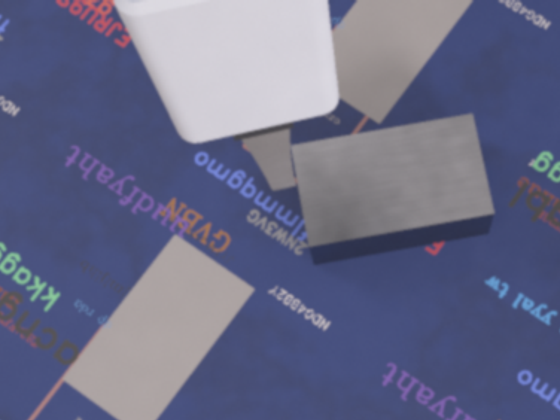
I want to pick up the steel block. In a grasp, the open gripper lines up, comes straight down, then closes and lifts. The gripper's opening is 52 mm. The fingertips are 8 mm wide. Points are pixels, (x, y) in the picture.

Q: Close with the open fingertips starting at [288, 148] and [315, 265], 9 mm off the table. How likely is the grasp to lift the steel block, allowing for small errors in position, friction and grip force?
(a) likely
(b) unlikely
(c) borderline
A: c
